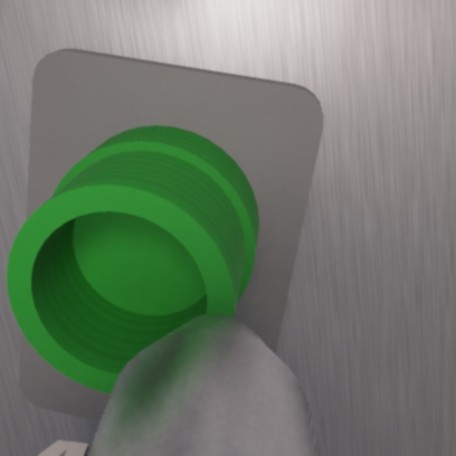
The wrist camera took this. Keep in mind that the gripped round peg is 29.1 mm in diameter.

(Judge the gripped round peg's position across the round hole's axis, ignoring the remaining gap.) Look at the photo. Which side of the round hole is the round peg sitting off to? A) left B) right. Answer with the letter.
B
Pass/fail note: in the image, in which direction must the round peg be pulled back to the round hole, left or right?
Left
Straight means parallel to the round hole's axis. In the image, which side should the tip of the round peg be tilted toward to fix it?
Right
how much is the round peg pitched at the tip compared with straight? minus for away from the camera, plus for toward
-1.8°
